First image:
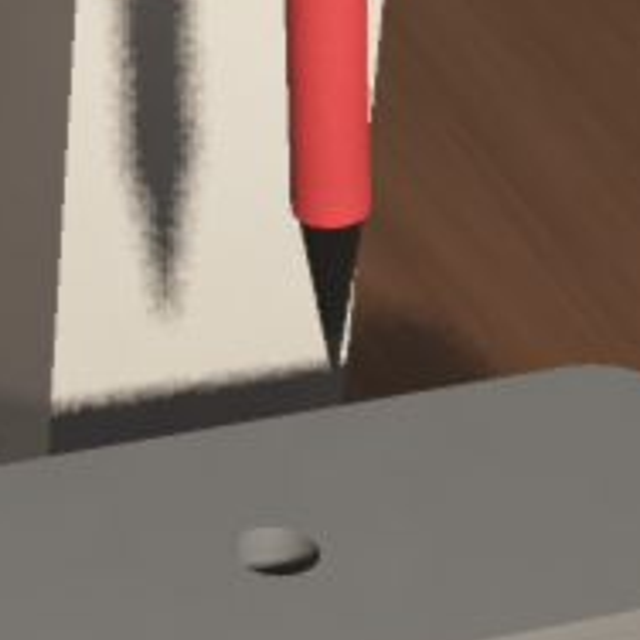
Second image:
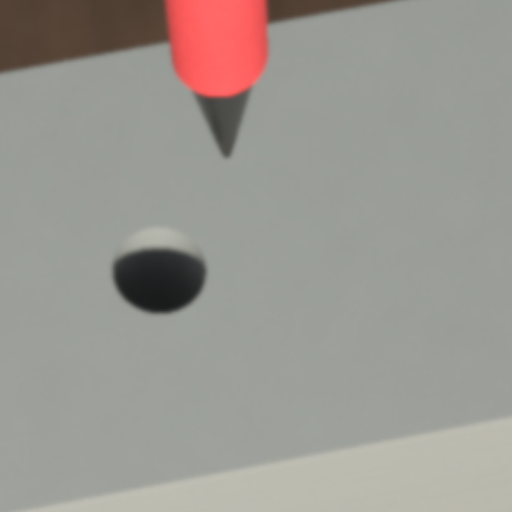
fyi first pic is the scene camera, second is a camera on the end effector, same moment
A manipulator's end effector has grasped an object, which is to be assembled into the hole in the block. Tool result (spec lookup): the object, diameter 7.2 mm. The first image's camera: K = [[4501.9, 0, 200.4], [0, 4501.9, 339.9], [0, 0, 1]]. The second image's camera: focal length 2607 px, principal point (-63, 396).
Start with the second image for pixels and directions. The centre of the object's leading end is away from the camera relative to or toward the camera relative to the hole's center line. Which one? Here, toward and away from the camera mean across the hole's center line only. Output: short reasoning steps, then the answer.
The second image: lower end at (226, 154), hole at (159, 270)
The first image: lower end at (334, 367), hole at (276, 551)
Let g be the gap along the axis, d the offset away from the second image's camera, and s the offset to the right in the second image
s ≈ 4.1 mm
In the second image it looks 9.9 mm out along the axis: 0.41 g + 0.91 d - 0.02 s = 9.9
In the first image it looks 17.1 mm out along the axis: 0.84 g + 0.54 d + 0.07 s = 17.1
Solving: g = 18.2 mm, d = 2.7 mm
Final answer: Away
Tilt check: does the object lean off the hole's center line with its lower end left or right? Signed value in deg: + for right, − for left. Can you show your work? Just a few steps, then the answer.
Lower end at (226, 154)
20 mm back along its center line: (218, 33)
If it were straight, that would be at (247, 32)
The difference has a component of 29.4 px left
At about 13.73 px/mm, that's 29.4 / 13.73 = 2.1 mm
Its tail end leans asin(2.1 / 20) = 6° that way, so its lower end points right
Final answer: 6
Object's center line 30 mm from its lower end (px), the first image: (327, 78)
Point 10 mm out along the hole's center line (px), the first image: (284, 460)
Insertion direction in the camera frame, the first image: [-0.07, 0.86, 0.51]
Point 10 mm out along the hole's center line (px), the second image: (165, 222)
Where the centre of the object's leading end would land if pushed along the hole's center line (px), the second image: (210, 247)
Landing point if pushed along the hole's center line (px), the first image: (317, 535)
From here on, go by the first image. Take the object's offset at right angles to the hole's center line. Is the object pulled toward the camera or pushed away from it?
pushed
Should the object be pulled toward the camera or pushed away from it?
pulled
